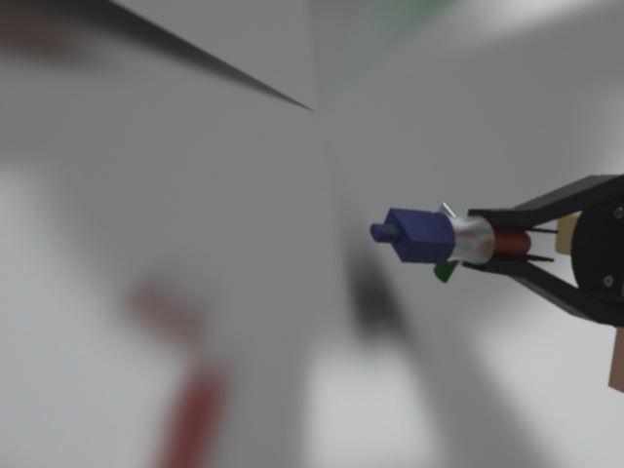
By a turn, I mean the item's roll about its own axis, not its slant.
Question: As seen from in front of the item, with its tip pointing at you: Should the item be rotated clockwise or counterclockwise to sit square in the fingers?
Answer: counterclockwise
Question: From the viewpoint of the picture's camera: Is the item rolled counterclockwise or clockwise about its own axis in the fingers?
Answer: clockwise
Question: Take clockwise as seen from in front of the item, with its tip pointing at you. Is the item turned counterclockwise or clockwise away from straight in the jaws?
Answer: clockwise
